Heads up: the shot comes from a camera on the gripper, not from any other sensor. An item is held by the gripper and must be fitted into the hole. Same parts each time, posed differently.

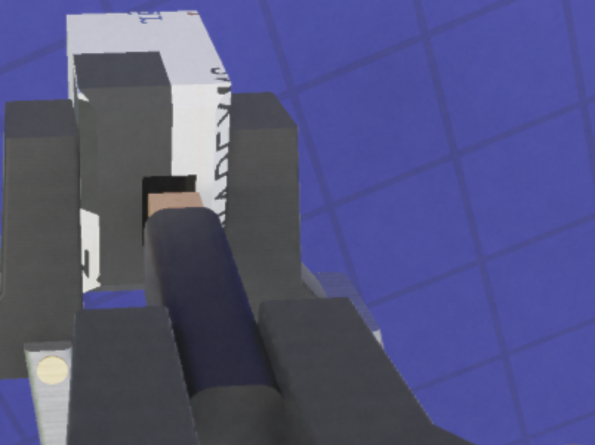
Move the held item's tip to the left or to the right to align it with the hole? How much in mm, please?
0 mm

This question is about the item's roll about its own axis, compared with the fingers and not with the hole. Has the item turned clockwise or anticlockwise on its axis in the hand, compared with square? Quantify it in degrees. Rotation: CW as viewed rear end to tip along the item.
0 degrees

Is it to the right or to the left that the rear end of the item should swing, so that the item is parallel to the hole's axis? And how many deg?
0 degrees

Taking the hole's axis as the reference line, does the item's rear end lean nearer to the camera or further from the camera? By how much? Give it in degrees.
0 degrees

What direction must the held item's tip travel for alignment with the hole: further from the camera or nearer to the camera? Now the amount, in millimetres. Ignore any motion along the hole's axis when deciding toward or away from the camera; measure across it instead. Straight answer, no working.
0 mm
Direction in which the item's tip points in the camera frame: [-0.08, -0.55, 0.83]

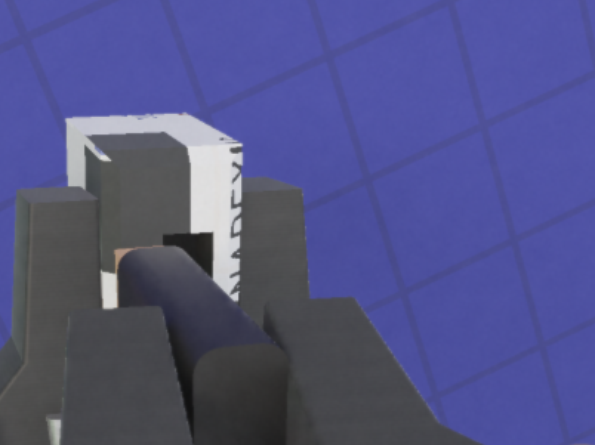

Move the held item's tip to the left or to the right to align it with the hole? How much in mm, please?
8 mm right

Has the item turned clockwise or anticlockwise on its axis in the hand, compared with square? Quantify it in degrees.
1 degree anticlockwise

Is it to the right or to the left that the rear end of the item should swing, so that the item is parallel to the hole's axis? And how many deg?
0 degrees

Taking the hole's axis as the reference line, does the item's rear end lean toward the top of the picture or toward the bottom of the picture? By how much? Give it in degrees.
0 degrees

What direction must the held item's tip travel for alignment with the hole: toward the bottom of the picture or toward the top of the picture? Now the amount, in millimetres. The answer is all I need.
0 mm
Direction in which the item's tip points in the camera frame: [-0.18, -0.33, 0.92]

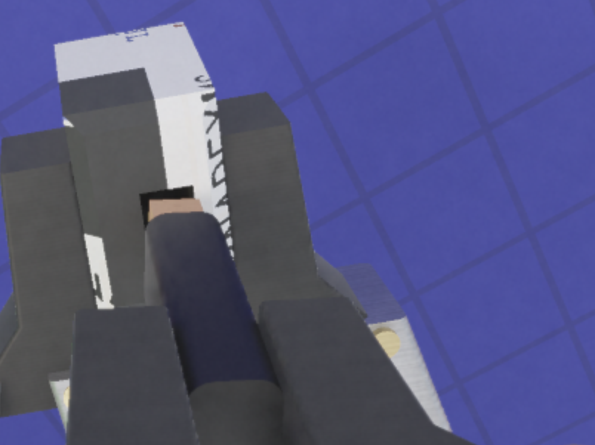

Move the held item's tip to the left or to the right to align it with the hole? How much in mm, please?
0 mm

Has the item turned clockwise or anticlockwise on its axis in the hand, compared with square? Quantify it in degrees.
0 degrees

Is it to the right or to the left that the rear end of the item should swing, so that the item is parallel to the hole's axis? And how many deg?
0 degrees

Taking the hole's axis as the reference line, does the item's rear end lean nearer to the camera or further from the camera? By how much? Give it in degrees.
0 degrees

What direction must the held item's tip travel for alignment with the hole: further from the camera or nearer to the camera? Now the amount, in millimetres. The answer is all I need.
0 mm
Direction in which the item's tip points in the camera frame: [-0.08, -0.52, 0.85]

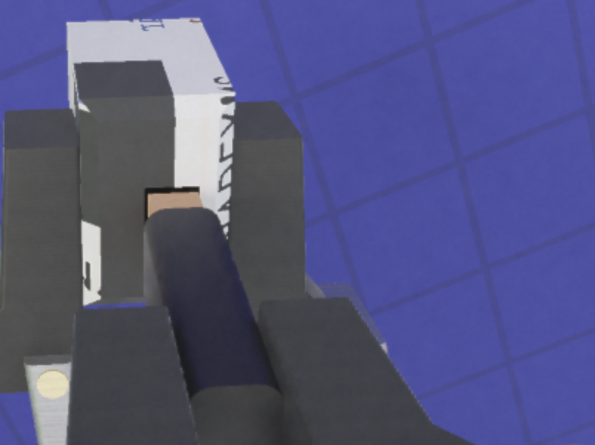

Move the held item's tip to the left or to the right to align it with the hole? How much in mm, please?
0 mm

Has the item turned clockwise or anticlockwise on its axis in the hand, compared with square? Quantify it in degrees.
0 degrees

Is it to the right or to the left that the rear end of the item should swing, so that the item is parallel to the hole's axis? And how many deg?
0 degrees

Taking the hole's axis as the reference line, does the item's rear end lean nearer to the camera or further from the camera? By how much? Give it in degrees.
0 degrees

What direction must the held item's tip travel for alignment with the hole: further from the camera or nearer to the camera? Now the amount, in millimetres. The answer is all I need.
0 mm
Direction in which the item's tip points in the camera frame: [-0.08, -0.55, 0.83]
